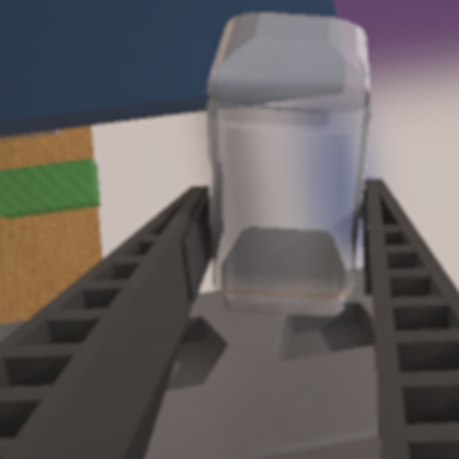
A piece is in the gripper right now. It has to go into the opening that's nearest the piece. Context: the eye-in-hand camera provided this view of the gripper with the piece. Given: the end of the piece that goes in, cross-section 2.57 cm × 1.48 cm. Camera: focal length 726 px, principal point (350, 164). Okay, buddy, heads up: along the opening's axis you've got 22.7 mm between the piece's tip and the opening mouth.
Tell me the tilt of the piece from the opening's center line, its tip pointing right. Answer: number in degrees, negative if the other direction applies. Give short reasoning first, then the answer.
Tip at (284, 291)
50 mm back along its center line: (291, 91)
If it were straight, that would be at (257, 95)
The difference has a component of 34.4 px right
At about 5.49 px/mm, that's 34.4 / 5.49 = 6.3 mm
Its rear end leans asin(6.3 / 50) = 7° that way, so its tip points left
Answer: -7

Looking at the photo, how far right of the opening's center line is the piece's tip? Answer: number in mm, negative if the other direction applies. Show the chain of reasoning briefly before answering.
Tip at (284, 291), opening at (326, 327)
Gap along the axis ≈ 22.7 mm
Pushed straight in, it lands at (293, 358)
Its miss has a component of 36.9 px left
Scale that way ≈ 4.1 px/mm
Offset = 36.9 / 4.1 = 9.0 mm
Answer: -9.0

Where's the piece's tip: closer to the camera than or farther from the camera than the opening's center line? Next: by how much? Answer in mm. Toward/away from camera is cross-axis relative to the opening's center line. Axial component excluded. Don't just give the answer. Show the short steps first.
Tip at (284, 291), opening at (326, 327)
Gap along the axis ≈ 22.7 mm
Pushed straight in, it lands at (293, 358)
Its miss has a component of 25.8 px closer to the camera
Scale that way ≈ 3.16 px/mm
Offset = 25.8 / 3.16 = 8.2 mm
Answer: closer, 8.2 mm

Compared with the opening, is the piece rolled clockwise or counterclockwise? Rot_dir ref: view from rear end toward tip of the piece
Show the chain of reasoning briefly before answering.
Across its tip, its midline runs from (229, 288) to (338, 293)
Matched to the opening, that would run from (229, 294) to (337, 287)
So it's rolled about 9° clockwise
Answer: clockwise

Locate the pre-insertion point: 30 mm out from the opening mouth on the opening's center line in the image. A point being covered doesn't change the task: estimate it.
(318, 237)
